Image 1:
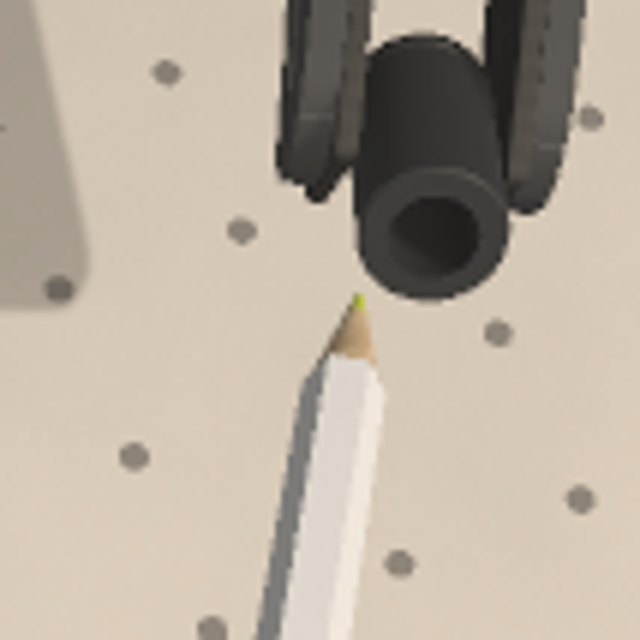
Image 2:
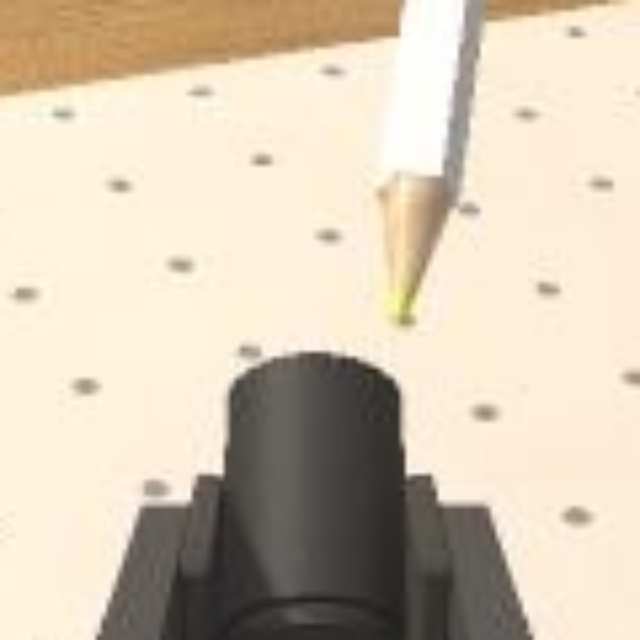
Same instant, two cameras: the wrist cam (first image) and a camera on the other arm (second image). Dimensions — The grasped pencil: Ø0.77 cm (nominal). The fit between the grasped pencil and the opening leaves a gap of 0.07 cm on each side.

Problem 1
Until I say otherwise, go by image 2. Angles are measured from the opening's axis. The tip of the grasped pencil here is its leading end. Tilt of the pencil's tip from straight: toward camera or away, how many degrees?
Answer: Toward, 2.0°
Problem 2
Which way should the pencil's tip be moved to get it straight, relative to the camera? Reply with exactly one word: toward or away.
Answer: away
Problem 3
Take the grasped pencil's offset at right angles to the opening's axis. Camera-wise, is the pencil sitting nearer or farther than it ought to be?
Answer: farther
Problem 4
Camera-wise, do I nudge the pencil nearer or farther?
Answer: nearer
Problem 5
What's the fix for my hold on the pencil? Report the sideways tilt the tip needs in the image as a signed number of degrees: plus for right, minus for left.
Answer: 7.8°
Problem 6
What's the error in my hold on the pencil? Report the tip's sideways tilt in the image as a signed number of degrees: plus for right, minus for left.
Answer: -7.8°
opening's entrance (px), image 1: (433, 237)
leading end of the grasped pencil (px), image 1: (359, 296)
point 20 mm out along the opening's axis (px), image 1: (446, 362)
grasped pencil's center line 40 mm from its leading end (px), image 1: (312, 575)
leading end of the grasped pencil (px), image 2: (398, 324)
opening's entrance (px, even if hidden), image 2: (314, 398)
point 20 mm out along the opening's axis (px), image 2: (314, 206)
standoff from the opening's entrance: 8.6 mm
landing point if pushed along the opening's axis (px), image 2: (400, 409)
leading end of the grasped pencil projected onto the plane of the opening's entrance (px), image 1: (355, 244)
